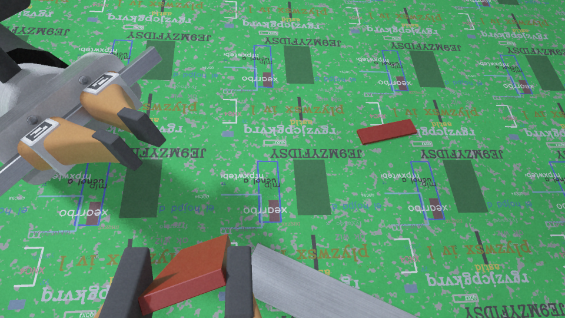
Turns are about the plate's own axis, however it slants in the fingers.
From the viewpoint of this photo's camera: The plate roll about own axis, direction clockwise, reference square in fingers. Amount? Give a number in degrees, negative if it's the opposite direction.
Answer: -18.7
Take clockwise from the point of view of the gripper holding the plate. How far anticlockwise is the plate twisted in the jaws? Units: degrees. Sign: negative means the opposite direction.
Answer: 18.7
